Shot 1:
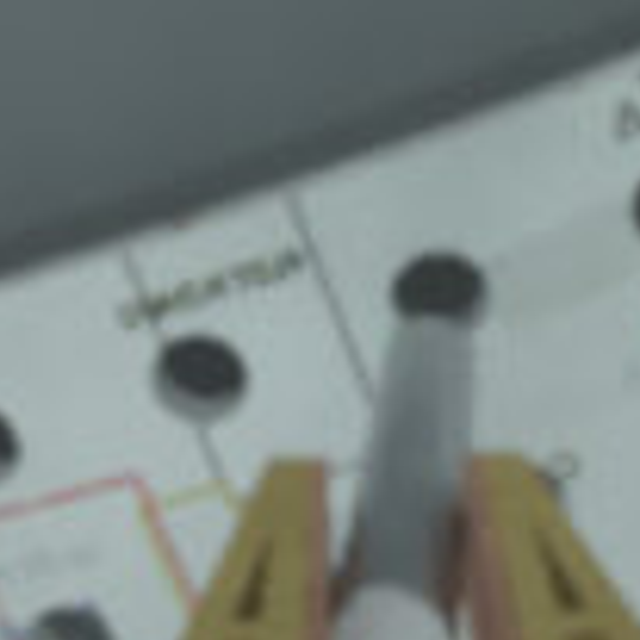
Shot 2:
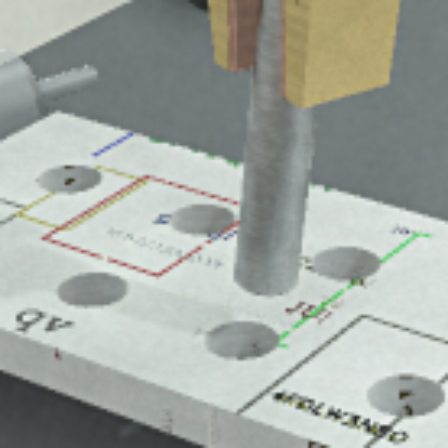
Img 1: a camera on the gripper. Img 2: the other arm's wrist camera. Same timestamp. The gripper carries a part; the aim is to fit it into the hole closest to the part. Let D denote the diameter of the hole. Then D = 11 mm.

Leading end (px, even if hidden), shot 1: (430, 356)
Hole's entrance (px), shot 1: (439, 298)
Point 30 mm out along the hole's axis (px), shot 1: (459, 398)
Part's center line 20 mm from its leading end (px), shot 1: (418, 443)
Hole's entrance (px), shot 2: (242, 340)
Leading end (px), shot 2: (265, 281)
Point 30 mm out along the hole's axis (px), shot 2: (235, 152)
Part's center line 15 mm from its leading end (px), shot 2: (275, 189)
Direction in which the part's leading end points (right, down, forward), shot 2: [-0.10, 0.85, 0.51]
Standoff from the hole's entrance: 9 mm
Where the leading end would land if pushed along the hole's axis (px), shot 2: (266, 337)
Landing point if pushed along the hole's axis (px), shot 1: (426, 327)

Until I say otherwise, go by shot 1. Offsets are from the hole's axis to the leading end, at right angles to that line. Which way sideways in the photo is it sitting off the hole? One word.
left

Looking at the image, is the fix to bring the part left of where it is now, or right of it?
The fix is to bring it right.

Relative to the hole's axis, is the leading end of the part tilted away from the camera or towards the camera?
Towards

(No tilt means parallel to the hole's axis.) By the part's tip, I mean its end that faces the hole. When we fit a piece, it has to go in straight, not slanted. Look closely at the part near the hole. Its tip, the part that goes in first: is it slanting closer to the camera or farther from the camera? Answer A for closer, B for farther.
A

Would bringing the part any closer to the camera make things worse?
No

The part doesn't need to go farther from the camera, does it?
No, it doesn't.

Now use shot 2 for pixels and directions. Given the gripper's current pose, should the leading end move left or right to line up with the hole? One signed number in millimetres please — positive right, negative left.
-4
